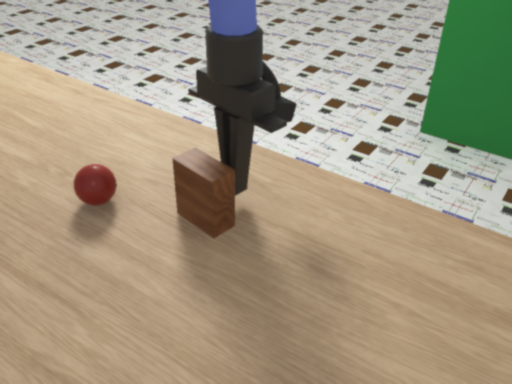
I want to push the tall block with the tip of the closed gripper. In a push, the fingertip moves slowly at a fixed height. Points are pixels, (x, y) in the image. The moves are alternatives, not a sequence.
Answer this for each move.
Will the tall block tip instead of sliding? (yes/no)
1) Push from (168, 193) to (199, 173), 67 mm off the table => yes
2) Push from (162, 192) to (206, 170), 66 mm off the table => yes
